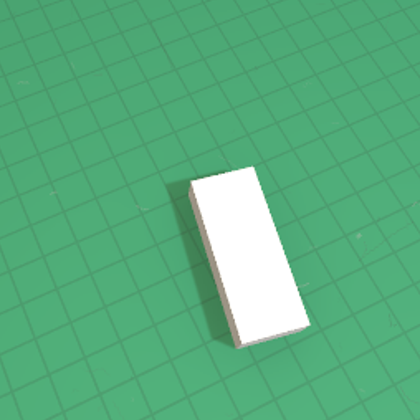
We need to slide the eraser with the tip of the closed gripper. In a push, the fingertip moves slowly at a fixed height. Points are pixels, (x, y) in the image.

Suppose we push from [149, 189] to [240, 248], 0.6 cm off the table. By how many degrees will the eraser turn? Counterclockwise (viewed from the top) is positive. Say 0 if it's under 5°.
-33
